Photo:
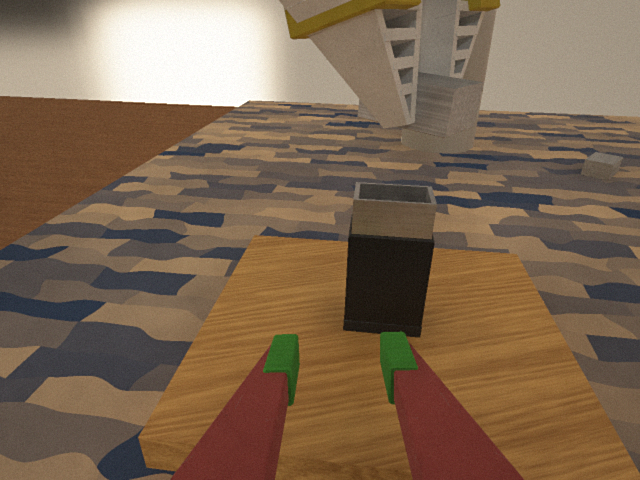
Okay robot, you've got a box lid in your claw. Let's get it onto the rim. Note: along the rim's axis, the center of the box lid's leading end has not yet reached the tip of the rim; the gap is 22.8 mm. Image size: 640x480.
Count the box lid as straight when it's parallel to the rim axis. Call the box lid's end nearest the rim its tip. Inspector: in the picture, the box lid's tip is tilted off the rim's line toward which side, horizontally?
Left
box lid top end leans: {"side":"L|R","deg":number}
{"side":"R","deg":3}
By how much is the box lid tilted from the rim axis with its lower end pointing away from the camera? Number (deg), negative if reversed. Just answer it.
+1
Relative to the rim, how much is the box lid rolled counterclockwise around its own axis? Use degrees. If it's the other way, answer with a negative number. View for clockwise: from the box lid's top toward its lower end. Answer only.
-33
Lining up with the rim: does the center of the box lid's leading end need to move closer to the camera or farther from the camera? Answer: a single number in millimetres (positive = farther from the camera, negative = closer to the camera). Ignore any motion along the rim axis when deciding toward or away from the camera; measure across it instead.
-8.0
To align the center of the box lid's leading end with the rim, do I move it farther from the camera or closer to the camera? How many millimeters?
closer, 8.0 mm
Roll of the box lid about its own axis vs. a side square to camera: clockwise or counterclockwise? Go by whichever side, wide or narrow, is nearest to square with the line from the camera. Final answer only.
clockwise
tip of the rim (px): (394, 192)
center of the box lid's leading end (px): (415, 122)
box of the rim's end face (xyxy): [353, 182, 436, 204]
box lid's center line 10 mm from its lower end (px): (420, 91)
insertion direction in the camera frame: [-0.01, 0.88, 0.47]
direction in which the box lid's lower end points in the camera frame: [-0.06, 0.87, 0.49]
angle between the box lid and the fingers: 19 degrees
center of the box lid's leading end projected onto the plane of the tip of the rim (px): (407, 185)
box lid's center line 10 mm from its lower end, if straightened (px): (418, 91)
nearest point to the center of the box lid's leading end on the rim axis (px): (400, 126)
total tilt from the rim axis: 3 degrees
